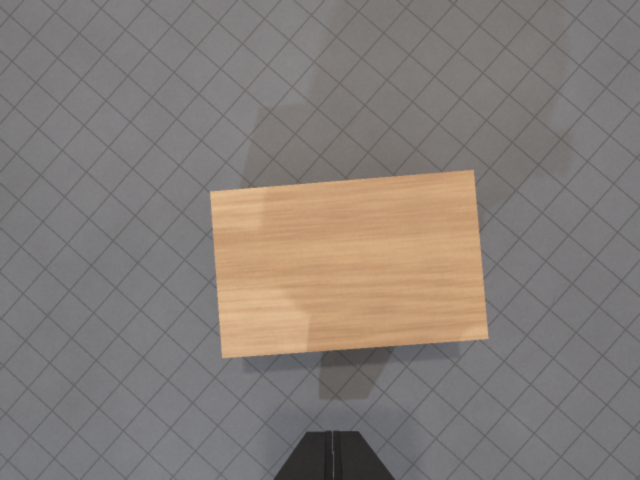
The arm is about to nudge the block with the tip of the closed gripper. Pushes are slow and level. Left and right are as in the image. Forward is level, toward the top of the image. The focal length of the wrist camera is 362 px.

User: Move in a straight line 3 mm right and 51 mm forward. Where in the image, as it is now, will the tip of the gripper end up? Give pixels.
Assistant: (341, 296)

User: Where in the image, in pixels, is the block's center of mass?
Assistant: (345, 262)

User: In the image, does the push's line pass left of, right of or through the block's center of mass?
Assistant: Through it

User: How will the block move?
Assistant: It slides along with almost no turn.

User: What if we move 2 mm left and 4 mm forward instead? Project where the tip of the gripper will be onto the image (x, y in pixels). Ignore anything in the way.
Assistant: (328, 428)

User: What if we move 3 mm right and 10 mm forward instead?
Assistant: (341, 411)

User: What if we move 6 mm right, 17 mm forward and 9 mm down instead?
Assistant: (347, 381)

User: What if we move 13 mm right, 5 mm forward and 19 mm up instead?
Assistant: (375, 456)
